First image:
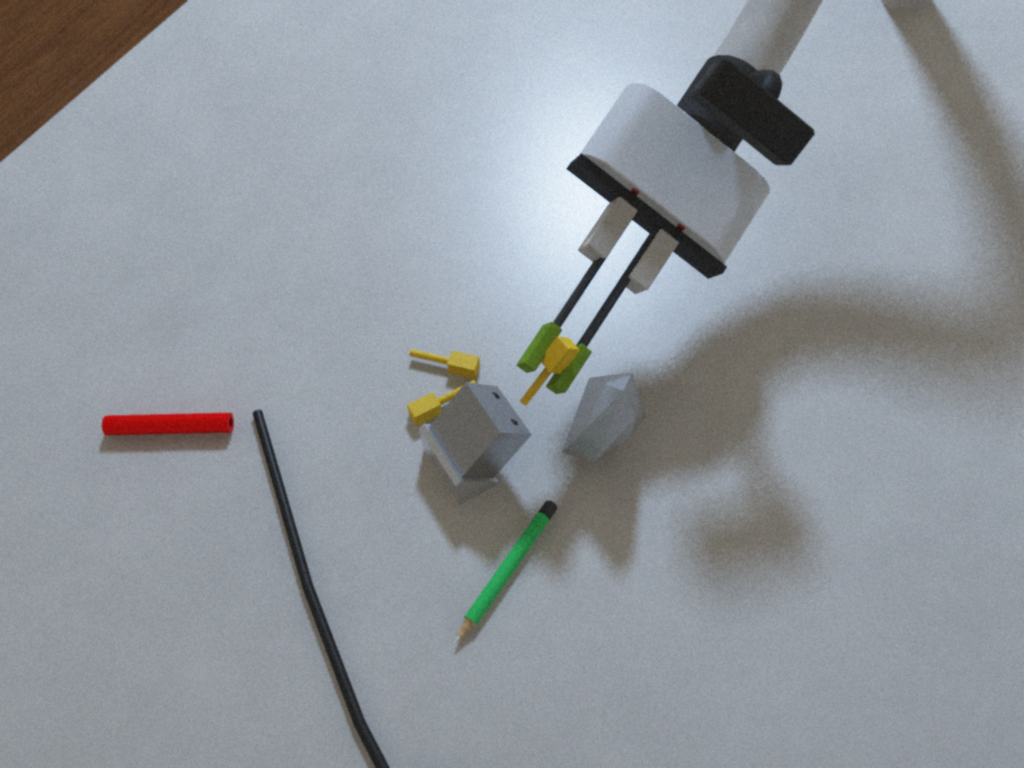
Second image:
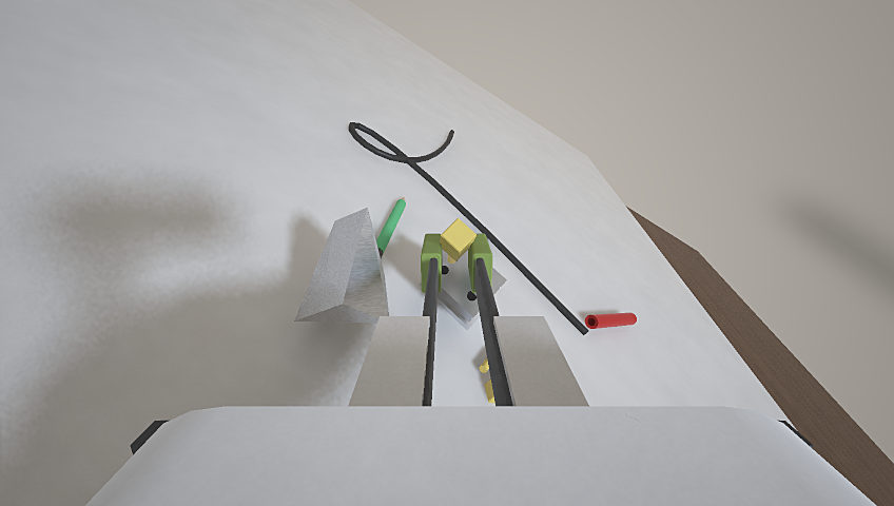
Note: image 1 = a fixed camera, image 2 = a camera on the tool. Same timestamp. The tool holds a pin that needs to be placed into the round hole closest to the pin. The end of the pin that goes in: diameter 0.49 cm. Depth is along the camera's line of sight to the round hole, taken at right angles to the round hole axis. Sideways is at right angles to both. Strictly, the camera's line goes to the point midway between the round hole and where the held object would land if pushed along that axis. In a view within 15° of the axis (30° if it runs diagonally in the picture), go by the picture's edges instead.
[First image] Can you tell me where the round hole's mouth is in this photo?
[514, 422]

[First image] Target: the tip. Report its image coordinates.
[523, 402]

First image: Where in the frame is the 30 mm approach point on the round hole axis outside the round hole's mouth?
[545, 386]

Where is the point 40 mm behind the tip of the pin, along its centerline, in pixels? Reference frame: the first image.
[563, 350]

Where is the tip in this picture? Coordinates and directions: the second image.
[451, 259]

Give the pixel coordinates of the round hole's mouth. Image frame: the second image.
[444, 270]

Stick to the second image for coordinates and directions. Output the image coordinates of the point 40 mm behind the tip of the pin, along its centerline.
[457, 238]

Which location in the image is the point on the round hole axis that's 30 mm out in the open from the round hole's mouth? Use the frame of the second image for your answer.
[443, 257]

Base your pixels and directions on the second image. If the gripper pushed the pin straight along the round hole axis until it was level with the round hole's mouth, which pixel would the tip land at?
[451, 265]

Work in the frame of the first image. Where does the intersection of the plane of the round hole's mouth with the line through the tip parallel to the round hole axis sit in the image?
[508, 420]

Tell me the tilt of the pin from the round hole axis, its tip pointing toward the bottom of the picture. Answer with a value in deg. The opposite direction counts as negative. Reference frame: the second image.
-1

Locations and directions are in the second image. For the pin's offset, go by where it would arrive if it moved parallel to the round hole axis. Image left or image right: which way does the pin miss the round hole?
Image right

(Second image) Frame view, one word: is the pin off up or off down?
up

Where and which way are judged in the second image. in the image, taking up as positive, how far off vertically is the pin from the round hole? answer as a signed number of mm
+2.8 mm

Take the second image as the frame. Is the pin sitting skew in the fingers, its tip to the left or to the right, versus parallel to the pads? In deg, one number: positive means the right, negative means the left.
-3

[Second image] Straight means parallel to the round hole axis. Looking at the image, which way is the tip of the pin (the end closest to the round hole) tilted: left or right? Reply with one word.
left

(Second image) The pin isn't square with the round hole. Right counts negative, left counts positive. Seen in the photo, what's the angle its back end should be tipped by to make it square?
3°

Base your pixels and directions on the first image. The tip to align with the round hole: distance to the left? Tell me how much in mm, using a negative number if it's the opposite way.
-3.5
